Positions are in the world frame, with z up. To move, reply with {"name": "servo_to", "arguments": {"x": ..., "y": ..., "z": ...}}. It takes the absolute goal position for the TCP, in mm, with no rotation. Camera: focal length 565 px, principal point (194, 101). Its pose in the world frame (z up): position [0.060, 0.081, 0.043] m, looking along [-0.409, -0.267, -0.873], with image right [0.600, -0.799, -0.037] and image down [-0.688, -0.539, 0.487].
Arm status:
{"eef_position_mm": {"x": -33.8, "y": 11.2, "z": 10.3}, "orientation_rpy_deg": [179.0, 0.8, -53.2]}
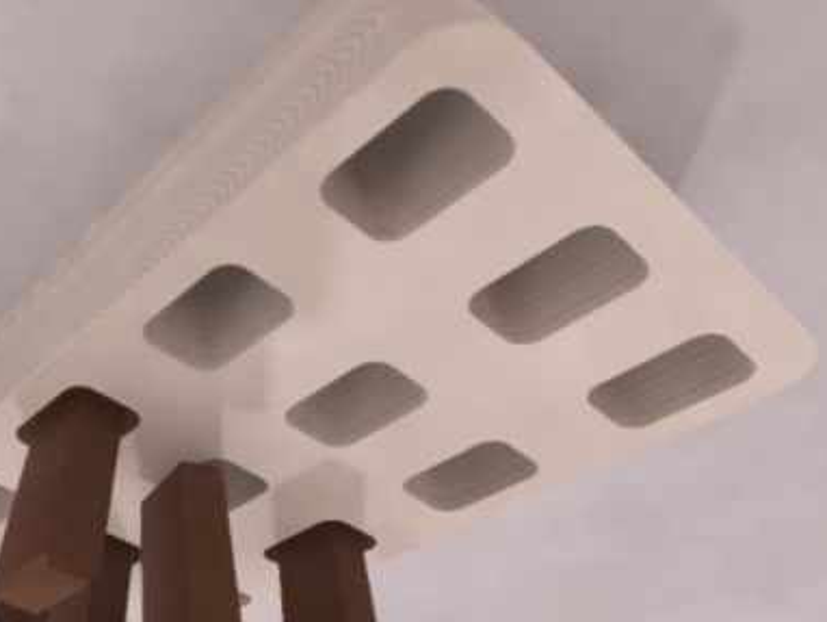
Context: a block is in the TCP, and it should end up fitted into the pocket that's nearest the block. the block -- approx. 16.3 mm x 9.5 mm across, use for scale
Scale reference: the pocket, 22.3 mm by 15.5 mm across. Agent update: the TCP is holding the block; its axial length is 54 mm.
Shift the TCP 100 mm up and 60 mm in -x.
{"name": "servo_to", "arguments": {"x": -93.8, "y": 11.2, "z": 110.3}}
